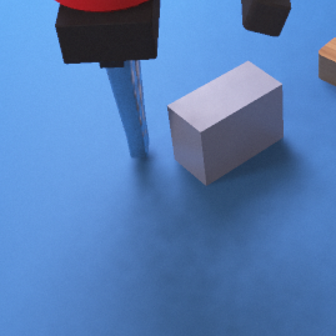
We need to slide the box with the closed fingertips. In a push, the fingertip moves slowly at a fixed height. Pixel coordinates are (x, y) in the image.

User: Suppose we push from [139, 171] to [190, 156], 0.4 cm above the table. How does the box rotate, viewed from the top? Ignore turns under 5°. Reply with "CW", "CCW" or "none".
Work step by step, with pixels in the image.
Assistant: In the image, it goes mostly right.
The center of mass is at [227, 122]. Projected to the push's height, it's at [229, 143].
The push's line passes through the center of mass.
Pushing right, through the center of mass, slides it with almost no turn.
Answer: none
